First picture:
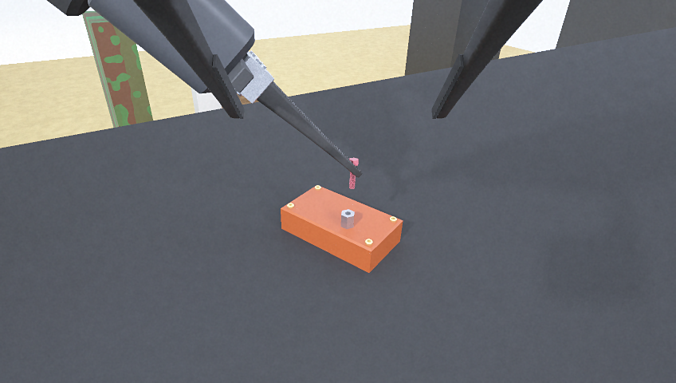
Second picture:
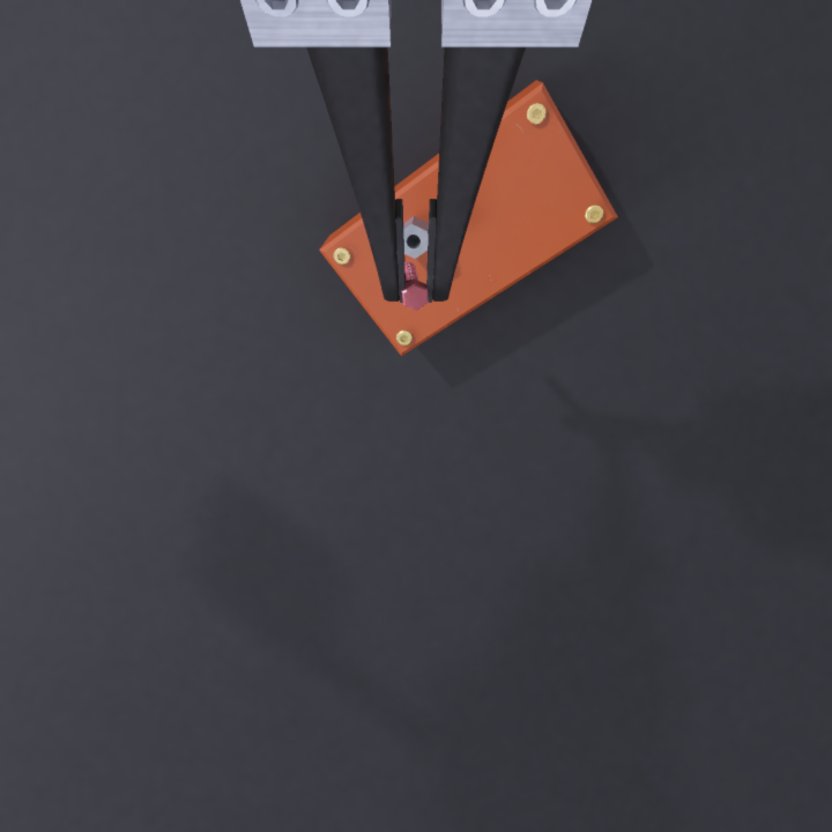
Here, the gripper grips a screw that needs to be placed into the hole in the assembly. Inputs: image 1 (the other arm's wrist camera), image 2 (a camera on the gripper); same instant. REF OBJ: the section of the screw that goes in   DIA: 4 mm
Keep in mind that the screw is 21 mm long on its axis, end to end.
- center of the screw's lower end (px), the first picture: [352, 187]
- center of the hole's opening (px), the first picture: [347, 213]
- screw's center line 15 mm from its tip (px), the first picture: [353, 167]
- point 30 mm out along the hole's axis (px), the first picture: [349, 176]
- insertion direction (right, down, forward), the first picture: [-0.03, 0.85, 0.53]
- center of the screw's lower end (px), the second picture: [408, 268]
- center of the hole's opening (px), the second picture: [413, 241]
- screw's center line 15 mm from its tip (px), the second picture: [413, 289]
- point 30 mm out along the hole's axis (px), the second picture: [405, 271]
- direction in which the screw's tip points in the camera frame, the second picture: [-0.10, -0.54, 0.83]
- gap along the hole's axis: 21 mm
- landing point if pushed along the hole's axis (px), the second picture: [413, 248]
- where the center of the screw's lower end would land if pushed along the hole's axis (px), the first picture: [350, 212]
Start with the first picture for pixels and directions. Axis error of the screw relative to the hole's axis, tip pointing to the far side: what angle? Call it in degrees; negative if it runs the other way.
-10
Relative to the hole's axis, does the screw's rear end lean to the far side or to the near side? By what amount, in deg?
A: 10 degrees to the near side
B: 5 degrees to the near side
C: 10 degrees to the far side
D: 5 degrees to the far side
C
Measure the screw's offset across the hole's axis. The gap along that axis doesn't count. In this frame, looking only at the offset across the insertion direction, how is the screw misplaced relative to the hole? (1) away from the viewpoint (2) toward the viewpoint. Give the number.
1
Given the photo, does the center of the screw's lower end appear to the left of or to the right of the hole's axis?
right
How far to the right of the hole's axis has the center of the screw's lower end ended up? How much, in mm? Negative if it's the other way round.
2
